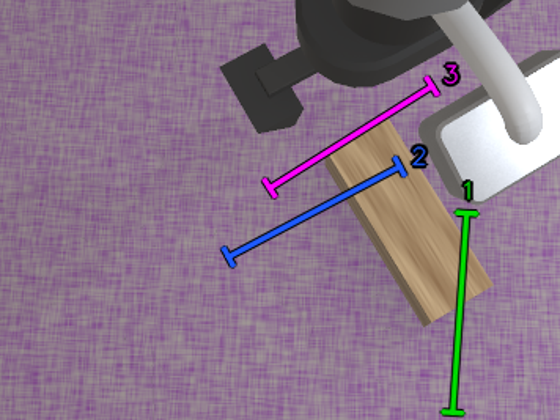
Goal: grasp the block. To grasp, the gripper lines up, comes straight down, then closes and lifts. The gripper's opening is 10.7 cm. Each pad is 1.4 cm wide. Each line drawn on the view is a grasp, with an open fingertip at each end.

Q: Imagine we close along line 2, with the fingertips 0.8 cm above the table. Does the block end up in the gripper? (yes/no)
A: no
